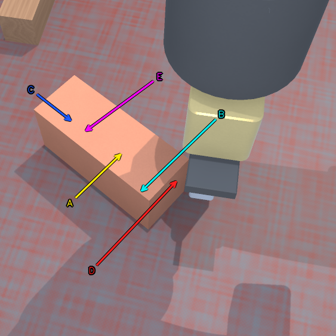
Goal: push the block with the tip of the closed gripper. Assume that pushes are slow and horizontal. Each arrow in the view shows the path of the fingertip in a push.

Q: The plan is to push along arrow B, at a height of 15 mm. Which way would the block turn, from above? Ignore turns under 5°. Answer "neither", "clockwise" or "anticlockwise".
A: clockwise
